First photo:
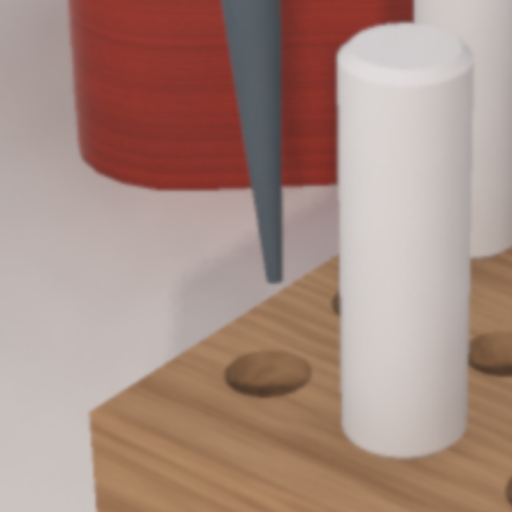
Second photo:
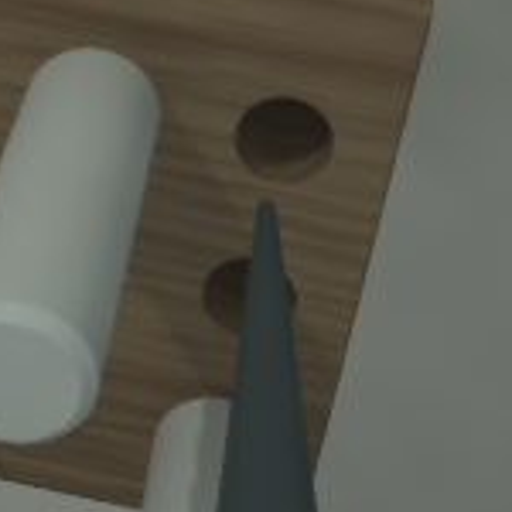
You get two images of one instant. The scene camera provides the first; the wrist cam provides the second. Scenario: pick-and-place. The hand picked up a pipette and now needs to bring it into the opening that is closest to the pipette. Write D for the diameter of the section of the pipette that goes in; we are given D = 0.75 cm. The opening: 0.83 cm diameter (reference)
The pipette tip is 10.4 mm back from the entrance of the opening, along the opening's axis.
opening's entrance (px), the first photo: [268, 373]
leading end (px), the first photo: [274, 280]
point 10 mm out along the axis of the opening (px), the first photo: [265, 282]
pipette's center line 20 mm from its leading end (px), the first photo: [258, 82]
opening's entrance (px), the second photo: [283, 140]
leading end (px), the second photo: [266, 207]
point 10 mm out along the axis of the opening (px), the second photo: [277, 203]
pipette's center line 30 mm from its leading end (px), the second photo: [266, 457]
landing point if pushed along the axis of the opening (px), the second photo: [273, 142]
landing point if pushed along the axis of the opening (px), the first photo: [277, 374]
